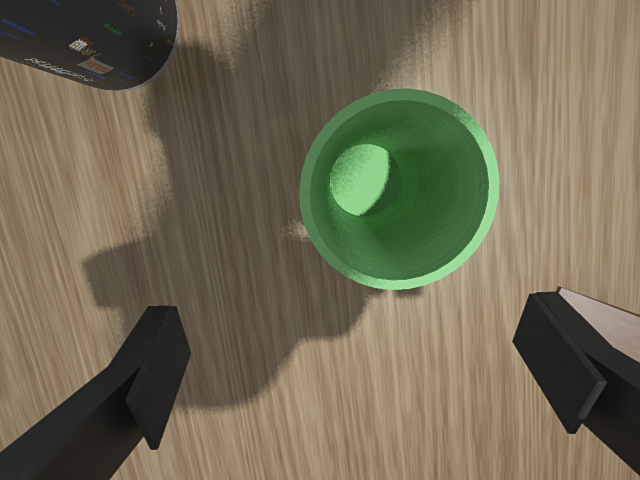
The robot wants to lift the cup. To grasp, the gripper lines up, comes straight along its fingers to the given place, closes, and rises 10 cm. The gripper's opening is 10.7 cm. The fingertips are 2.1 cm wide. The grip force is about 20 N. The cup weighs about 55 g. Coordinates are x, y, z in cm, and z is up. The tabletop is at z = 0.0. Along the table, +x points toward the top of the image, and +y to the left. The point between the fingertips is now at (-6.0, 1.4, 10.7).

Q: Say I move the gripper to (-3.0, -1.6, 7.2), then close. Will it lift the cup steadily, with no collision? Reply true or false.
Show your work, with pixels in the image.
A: Open fingertips: (284, 217) and (554, 208)
Their height above the table: 7.2 cm
Way in: clear.
The fingers overlap it by 2.4 cm from their tips.
Width at the pads: 6.6 cm
Once gripped, the pads press on it head-on.
Weight: about 55 g
Center of mass: (376, 185)
The pads can hold that.
Answer: true
